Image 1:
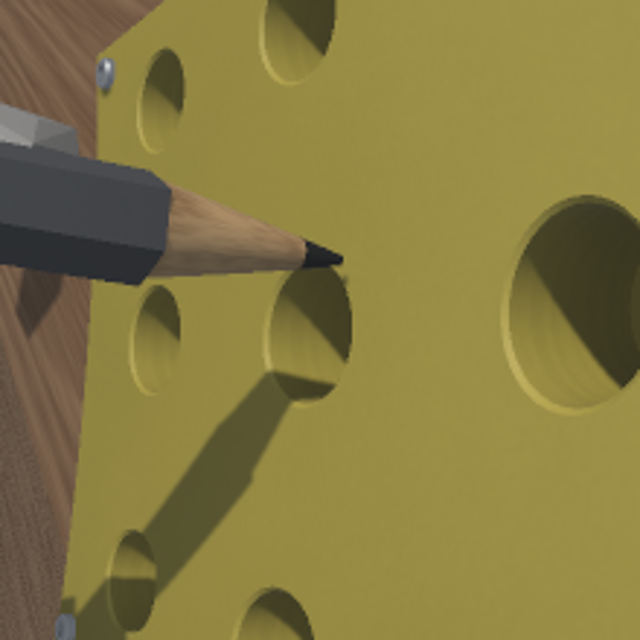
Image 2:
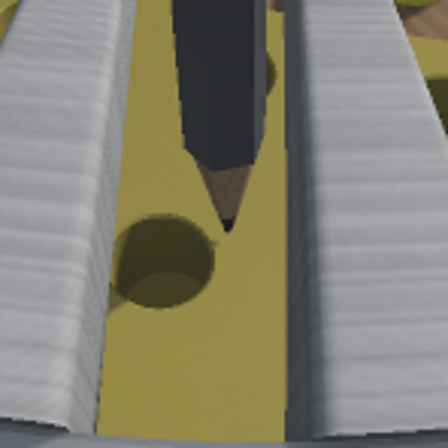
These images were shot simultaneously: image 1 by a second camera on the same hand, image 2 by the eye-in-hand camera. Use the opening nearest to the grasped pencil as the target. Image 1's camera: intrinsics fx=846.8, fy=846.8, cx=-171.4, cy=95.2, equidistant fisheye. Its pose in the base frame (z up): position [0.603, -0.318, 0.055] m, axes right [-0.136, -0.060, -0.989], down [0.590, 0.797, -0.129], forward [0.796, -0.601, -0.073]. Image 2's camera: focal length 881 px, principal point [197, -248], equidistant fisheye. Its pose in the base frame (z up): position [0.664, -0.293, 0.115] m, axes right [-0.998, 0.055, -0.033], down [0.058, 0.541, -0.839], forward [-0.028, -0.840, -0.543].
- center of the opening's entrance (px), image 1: [304, 333]
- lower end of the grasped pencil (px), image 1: [340, 260]
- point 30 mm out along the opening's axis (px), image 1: [36, 322]
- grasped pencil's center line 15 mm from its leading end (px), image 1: [209, 238]
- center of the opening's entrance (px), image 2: [159, 260]
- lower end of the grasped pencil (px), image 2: [228, 230]
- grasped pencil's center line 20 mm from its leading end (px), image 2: [225, 146]
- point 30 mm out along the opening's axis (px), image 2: [141, 151]
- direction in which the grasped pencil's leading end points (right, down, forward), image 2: [0.04, 0.88, 0.47]
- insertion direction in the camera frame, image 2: [0.03, 0.84, 0.54]
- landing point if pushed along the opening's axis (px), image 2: [228, 235]
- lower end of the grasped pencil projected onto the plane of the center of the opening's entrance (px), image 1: [354, 261]

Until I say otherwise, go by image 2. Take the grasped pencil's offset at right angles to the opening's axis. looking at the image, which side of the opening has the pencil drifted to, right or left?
right

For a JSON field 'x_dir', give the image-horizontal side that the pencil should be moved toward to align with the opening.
left

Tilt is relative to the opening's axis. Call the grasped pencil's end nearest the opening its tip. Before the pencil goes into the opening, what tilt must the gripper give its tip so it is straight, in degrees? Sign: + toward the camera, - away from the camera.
-5°

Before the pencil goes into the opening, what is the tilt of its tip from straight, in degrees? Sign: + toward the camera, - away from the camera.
+5°

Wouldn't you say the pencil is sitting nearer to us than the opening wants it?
No

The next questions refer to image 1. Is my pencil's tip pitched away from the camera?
No.

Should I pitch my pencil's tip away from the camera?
Yes.
